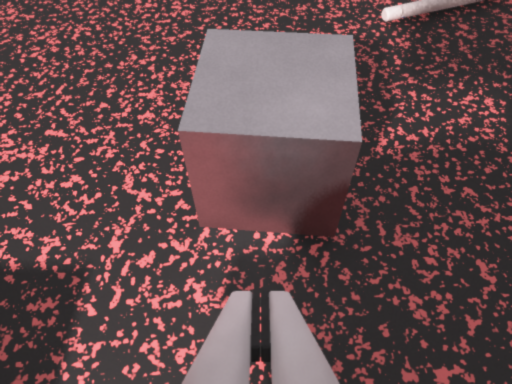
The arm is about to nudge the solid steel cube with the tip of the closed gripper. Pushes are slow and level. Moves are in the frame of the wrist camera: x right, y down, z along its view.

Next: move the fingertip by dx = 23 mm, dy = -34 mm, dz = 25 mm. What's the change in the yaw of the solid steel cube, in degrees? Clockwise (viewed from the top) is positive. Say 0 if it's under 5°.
-23
